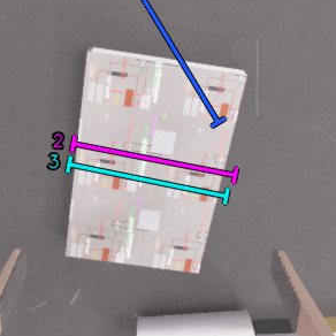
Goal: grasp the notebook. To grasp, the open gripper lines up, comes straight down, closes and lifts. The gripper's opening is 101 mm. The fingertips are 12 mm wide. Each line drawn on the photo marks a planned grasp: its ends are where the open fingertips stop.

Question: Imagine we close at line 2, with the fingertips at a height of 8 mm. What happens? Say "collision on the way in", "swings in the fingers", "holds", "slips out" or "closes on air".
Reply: holds
